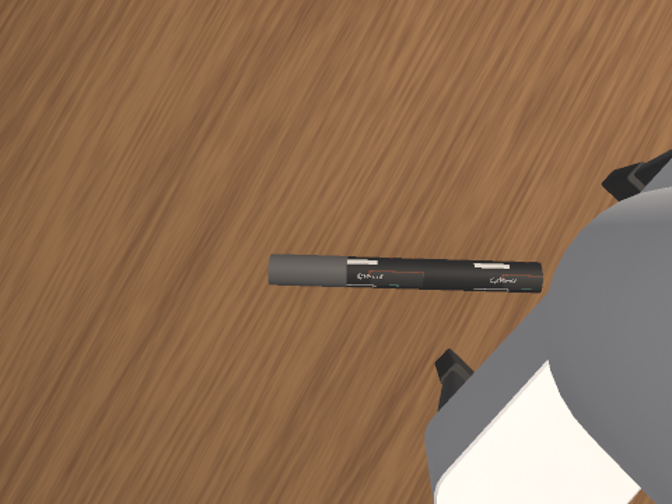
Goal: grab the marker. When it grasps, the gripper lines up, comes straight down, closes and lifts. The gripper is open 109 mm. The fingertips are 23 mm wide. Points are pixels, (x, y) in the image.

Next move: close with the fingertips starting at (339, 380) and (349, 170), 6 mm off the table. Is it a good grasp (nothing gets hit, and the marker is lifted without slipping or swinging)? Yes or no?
Yes
